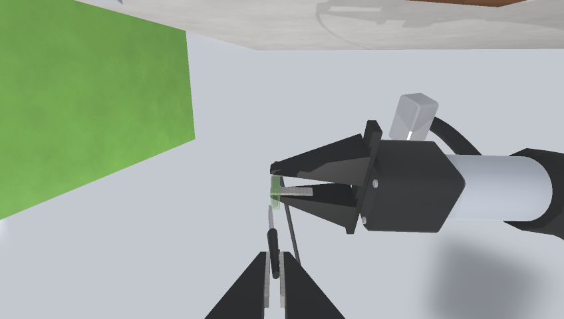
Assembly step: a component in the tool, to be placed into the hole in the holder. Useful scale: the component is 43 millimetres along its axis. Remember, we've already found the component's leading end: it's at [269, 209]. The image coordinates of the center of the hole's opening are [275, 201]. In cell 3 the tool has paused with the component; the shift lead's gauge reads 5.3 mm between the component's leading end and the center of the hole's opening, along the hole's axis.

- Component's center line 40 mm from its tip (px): [275, 269]
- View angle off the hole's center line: 46°
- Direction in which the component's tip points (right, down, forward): [-0.11, -0.64, 0.76]
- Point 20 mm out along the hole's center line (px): [275, 226]
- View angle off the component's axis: 50°
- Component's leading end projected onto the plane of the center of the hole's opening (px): [270, 203]
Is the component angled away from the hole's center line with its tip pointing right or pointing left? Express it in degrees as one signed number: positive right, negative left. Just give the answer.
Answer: -5
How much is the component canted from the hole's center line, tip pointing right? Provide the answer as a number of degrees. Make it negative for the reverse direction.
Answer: -5
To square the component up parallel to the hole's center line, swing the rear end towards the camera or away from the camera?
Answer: Towards
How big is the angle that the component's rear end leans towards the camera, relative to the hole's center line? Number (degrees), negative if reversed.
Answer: -3
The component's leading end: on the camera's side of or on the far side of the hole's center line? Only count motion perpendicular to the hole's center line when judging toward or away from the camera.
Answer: Far side
